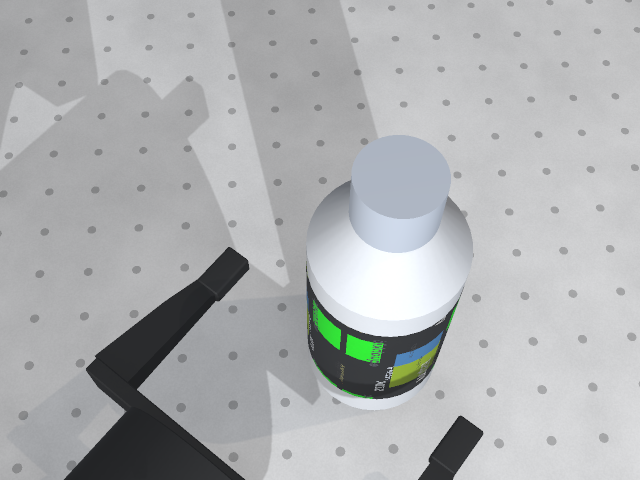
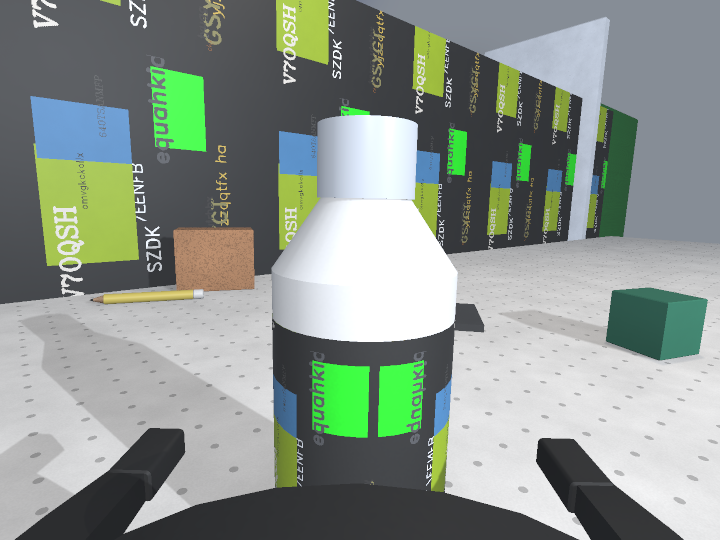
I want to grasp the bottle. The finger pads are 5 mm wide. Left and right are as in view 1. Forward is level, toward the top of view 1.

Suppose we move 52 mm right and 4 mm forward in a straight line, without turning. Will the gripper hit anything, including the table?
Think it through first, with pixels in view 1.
Path of the gripper's tip: (349, 337) to (492, 327)
Height above the table: 48 mm to 48 mm
After 29 mm, a finger hits the bottle at (324, 263).
Answer: Yes
